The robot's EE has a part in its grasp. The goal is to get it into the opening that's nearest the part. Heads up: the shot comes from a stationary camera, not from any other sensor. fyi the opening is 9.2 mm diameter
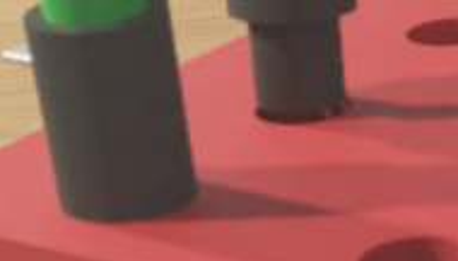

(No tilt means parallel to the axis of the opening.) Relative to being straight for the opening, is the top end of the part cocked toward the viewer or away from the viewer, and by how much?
Away from the viewer, 5°

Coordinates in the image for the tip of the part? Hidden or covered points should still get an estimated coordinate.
[301, 102]

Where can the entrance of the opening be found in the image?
[302, 107]

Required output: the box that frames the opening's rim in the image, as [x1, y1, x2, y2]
[254, 91, 351, 125]

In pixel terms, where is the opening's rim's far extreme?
[300, 91]

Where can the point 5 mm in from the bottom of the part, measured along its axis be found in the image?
[296, 48]

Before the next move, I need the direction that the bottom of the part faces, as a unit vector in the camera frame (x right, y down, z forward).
[0.04, 0.89, 0.45]

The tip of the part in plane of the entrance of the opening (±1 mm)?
Yes

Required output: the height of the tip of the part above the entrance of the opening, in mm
0.5

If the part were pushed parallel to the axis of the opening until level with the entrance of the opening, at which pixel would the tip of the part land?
[302, 107]
